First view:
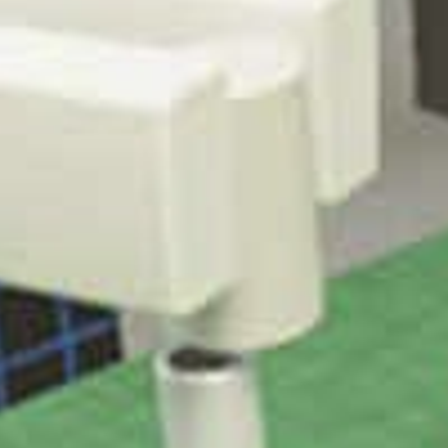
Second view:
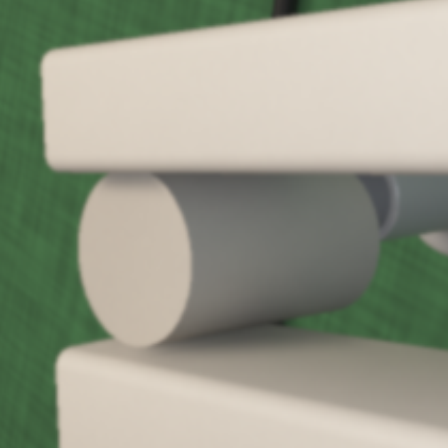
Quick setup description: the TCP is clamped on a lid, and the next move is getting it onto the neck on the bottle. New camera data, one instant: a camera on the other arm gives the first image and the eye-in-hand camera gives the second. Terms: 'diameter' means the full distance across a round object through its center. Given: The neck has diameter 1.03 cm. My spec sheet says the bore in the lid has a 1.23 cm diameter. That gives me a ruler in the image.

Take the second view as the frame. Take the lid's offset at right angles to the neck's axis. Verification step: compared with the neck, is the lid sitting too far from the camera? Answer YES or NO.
YES

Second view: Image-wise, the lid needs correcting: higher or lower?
Higher

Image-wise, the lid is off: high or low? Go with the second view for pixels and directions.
Low

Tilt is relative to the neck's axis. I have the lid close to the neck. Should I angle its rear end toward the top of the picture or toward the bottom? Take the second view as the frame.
Bottom

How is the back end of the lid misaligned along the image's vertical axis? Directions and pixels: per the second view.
Tilted up

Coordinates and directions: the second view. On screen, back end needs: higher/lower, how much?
Lower, 2°
